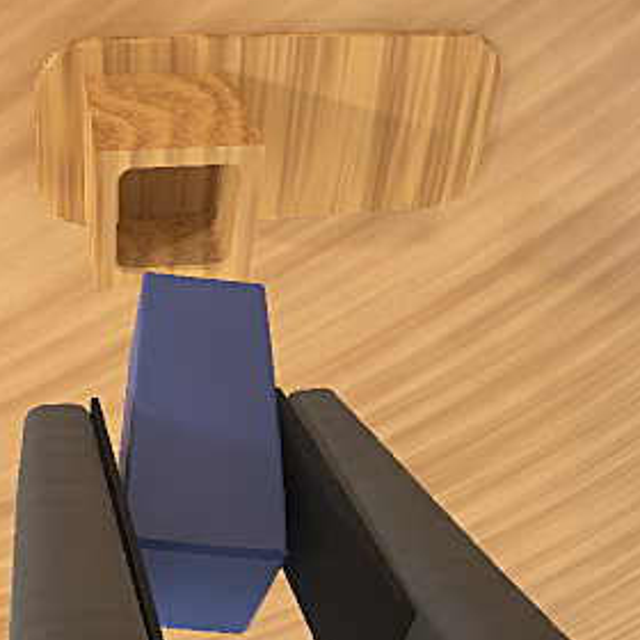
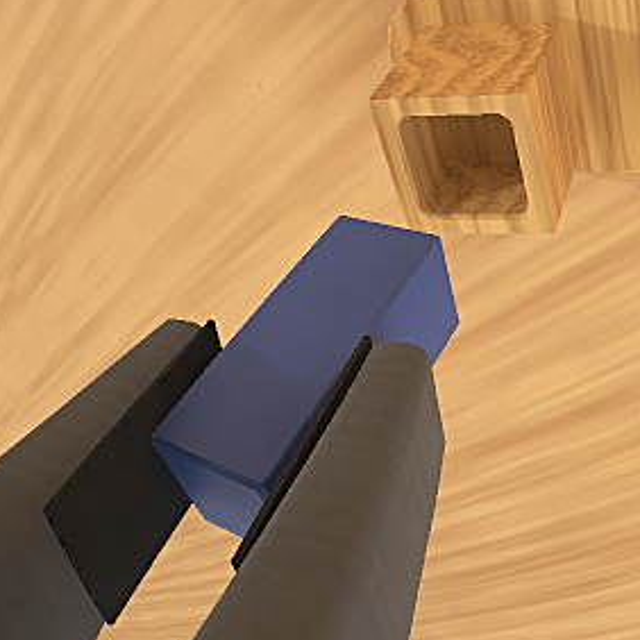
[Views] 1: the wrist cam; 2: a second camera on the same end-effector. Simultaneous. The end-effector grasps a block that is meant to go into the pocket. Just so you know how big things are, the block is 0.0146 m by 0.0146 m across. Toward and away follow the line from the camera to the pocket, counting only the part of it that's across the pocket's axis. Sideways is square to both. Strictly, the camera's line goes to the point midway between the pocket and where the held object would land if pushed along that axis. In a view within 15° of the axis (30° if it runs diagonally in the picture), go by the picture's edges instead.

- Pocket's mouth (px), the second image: (462, 168)
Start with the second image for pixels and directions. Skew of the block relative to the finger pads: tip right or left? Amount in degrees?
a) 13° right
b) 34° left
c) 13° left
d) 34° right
a
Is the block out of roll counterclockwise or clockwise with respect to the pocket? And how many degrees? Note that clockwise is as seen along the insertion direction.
Clockwise, 4°
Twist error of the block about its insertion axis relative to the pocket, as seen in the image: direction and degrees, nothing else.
clockwise 4°
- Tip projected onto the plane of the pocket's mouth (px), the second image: (453, 165)
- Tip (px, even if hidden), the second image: (401, 268)
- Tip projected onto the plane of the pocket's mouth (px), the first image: (168, 216)
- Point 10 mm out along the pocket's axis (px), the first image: (188, 262)
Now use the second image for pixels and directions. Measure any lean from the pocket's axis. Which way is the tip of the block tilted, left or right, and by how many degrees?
Right, 8 degrees
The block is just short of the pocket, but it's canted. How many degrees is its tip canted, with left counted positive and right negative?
-8°
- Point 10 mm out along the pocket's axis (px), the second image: (442, 210)
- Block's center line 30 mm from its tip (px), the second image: (269, 448)
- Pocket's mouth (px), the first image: (177, 220)
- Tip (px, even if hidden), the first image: (195, 322)
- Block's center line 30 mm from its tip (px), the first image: (191, 523)
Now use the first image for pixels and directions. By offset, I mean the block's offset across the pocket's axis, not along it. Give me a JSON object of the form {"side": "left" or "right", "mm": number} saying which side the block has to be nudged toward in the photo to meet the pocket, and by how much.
{"side": "right", "mm": 1}
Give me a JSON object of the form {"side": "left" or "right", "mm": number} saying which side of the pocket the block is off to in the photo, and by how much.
{"side": "left", "mm": 1}
